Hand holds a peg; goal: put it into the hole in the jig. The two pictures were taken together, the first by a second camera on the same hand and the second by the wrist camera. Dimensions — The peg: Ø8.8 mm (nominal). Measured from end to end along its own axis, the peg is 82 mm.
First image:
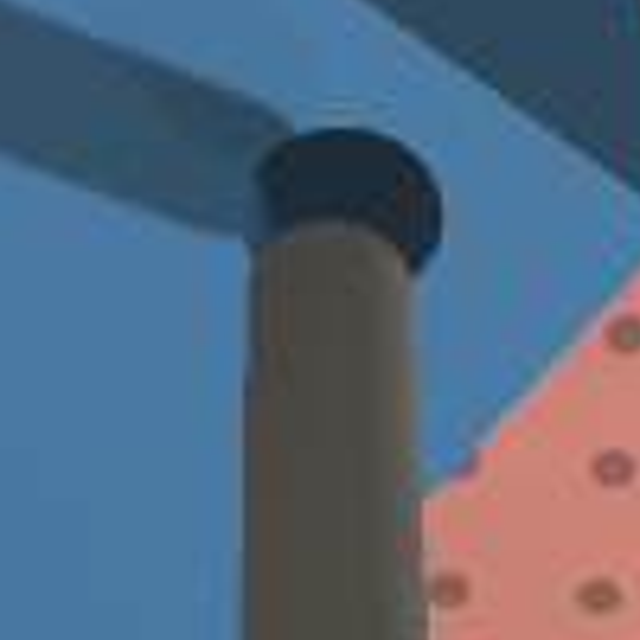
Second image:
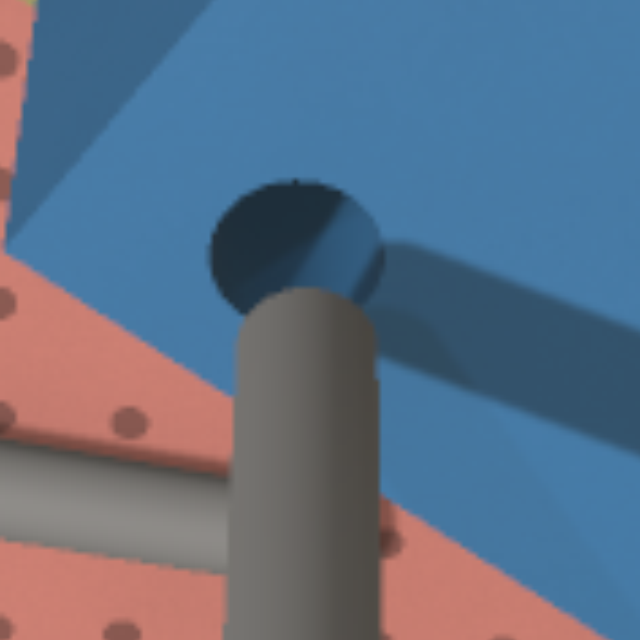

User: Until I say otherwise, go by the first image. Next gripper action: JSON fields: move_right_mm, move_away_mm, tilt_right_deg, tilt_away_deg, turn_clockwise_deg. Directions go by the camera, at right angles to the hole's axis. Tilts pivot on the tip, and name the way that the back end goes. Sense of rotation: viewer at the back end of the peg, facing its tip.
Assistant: {"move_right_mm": 0.6, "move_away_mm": 0.8, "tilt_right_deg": -1, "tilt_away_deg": 0, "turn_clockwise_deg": 0}
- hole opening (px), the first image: (341, 217)
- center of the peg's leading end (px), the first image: (328, 293)
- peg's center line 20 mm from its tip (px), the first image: (332, 496)
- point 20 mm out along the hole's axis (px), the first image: (340, 406)
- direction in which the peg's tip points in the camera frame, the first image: [-0.01, -0.53, 0.85]
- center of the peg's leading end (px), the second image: (307, 348)
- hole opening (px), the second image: (296, 257)
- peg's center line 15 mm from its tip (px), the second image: (305, 484)
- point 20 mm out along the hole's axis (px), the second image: (297, 429)
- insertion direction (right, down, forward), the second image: [0.00, -0.58, 0.82]
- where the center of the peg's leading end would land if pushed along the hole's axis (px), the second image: (306, 267)
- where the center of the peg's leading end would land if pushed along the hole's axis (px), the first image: (329, 205)

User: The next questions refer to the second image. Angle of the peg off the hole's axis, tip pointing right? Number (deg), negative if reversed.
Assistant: 1
